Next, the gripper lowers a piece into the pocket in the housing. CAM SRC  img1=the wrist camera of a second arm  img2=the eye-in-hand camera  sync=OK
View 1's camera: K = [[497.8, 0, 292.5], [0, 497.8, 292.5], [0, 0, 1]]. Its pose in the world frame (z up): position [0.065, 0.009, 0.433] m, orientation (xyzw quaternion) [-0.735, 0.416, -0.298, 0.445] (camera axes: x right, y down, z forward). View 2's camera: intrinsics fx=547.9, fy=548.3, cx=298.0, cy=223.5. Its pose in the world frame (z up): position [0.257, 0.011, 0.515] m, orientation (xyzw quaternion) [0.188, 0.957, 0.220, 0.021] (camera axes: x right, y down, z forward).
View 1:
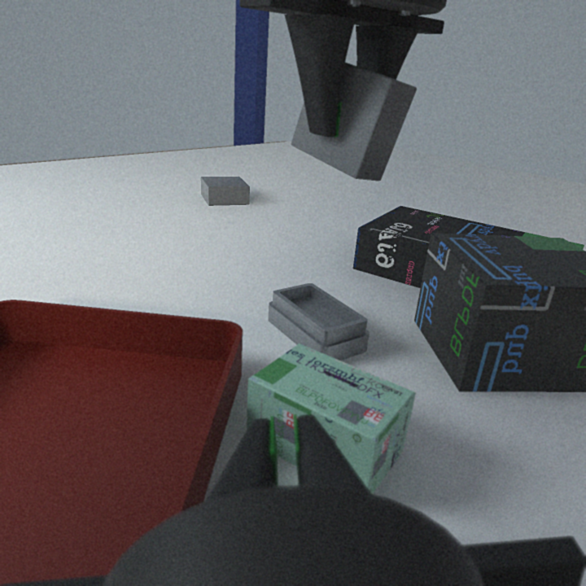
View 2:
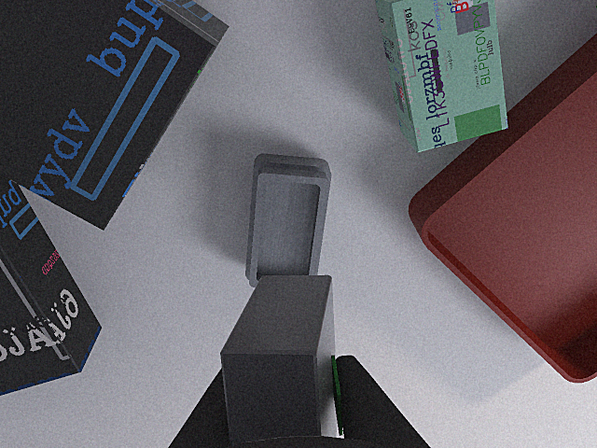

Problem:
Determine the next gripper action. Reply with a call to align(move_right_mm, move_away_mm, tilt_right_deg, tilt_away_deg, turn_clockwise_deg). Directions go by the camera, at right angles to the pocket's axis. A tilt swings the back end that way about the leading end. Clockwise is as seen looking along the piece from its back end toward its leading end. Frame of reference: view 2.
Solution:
align(-2.2, 3.1, 10, 10, 10)
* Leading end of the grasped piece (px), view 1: (334, 162)
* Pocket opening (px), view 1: (318, 304)
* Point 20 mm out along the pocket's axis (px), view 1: (321, 271)
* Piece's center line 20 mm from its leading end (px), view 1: (349, 121)
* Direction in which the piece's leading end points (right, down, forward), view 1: [-0.30, 0.86, 0.42]
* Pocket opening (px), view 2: (287, 235)
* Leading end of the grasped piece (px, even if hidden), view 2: (300, 347)
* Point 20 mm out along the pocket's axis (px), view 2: (288, 258)
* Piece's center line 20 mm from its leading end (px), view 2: (290, 386)
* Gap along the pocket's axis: 77.9 mm
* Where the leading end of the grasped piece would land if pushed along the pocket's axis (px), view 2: (291, 228)
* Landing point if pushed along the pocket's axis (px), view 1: (319, 308)
